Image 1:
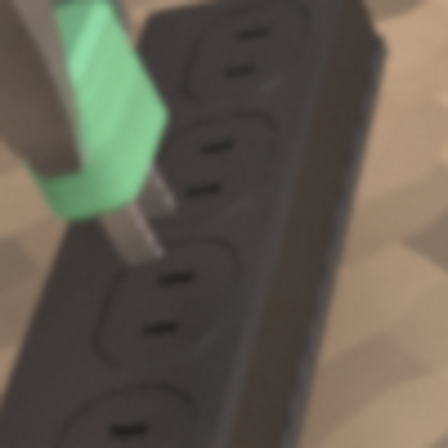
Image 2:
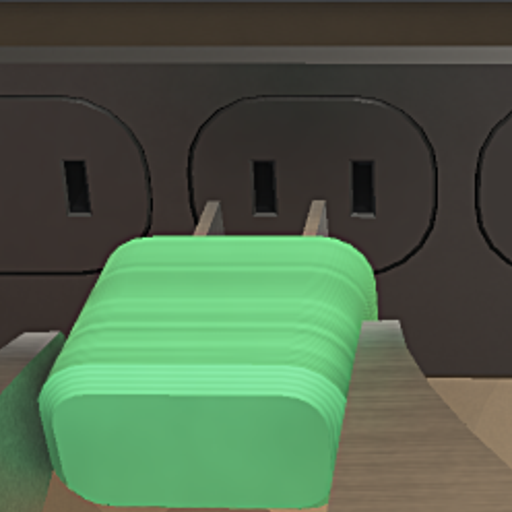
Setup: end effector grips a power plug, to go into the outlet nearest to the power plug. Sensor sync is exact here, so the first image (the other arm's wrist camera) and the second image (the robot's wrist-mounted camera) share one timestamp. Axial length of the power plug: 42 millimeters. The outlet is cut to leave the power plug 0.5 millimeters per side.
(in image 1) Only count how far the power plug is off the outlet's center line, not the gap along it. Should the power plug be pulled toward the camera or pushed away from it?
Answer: pulled
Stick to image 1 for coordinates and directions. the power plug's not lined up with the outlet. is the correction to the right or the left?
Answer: to the left
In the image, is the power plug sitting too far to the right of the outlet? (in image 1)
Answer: Yes
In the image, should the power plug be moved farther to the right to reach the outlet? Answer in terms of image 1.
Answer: No
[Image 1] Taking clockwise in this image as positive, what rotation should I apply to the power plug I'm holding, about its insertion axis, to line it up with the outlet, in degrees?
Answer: +2.5°
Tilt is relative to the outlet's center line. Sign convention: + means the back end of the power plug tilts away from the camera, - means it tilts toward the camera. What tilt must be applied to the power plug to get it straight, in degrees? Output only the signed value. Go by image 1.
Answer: -5.0
